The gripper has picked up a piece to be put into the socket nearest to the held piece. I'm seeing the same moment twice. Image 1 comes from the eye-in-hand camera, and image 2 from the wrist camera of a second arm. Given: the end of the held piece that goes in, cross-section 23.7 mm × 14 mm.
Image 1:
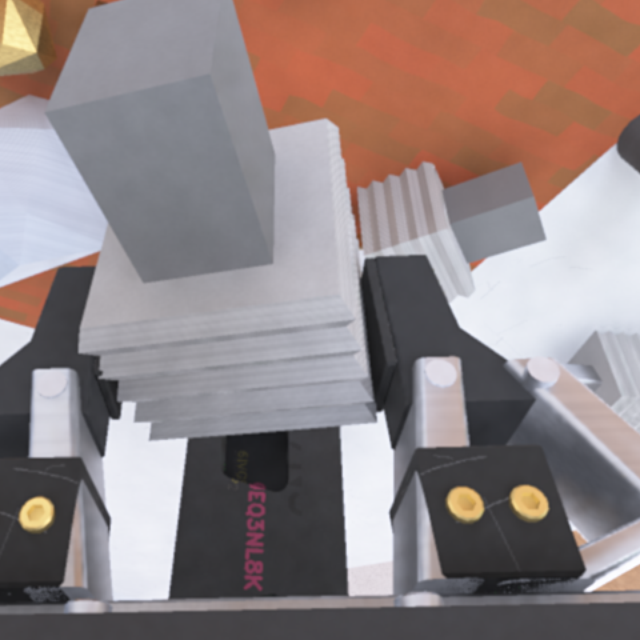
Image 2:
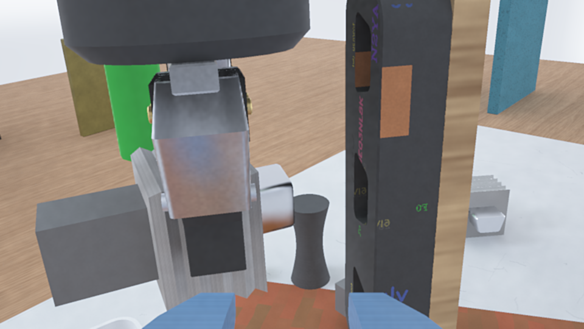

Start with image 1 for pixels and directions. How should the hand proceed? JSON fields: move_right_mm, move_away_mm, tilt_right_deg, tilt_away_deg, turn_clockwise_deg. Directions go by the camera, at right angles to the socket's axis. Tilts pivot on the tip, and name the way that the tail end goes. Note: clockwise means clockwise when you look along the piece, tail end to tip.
{"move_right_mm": -5.4, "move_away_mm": -1.6, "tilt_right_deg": 14, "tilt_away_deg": 0, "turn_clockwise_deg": 1}
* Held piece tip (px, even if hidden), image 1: [279, 378]
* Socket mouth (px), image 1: [255, 439]
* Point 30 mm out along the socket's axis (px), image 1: [254, 375]
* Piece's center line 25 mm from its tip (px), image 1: [250, 309]
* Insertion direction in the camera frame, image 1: [0.04, 0.64, 0.77]
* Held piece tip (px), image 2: [286, 198]
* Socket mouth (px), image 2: [360, 192]
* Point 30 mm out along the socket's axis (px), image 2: [278, 201]
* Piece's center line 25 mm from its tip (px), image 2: [220, 213]
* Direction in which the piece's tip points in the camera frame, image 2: [0.91, -0.19, 0.36]
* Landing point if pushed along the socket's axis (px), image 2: [356, 190]
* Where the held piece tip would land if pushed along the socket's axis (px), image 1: [276, 434]
